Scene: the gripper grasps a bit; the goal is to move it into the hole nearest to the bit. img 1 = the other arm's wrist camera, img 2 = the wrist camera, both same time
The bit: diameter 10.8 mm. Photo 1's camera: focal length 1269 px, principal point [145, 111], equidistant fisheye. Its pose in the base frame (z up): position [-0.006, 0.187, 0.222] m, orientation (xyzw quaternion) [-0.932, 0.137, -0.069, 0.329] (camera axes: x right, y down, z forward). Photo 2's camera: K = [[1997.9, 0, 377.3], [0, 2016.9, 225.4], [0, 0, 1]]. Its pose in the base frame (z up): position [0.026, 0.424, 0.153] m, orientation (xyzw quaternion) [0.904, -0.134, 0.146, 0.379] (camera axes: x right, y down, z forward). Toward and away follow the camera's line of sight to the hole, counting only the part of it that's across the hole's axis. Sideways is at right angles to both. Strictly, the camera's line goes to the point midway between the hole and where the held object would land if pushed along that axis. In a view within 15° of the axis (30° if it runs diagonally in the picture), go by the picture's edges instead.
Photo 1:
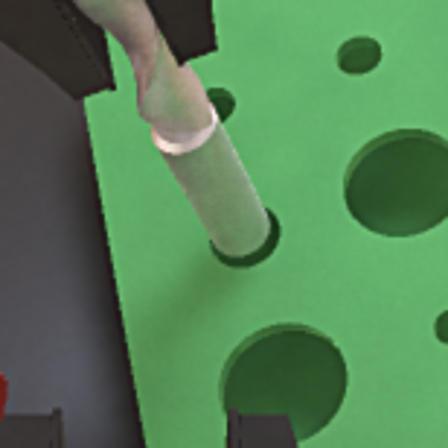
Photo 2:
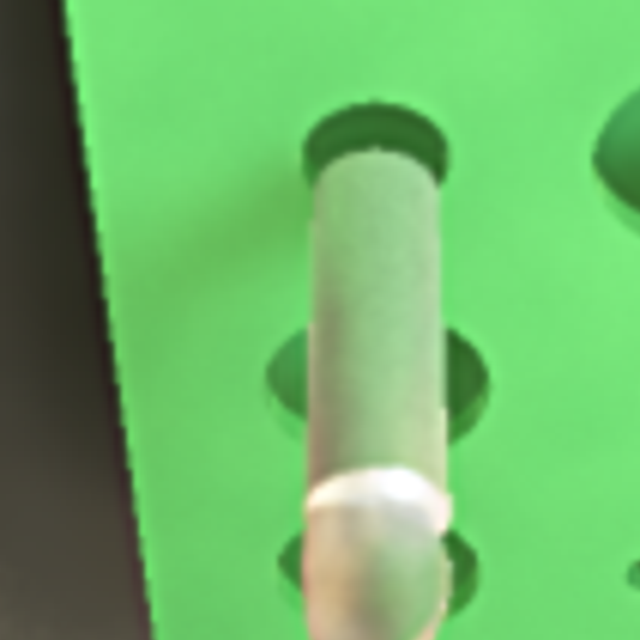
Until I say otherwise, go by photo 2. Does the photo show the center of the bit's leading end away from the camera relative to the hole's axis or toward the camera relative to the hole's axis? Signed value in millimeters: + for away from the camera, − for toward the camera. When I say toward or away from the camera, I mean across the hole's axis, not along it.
1
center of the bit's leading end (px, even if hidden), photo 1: [242, 232]
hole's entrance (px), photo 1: [245, 235]
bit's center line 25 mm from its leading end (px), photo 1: [202, 158]
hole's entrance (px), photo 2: [375, 159]
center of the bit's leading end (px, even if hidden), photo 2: [375, 188]
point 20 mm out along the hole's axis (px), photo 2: [375, 327]
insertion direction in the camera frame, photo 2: [0.00, -0.69, 0.72]
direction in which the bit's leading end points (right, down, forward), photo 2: [0.00, -0.69, 0.72]
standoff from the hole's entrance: 3 mm
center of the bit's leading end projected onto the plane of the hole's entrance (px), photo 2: [375, 167]
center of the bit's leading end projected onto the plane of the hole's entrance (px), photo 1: [246, 239]
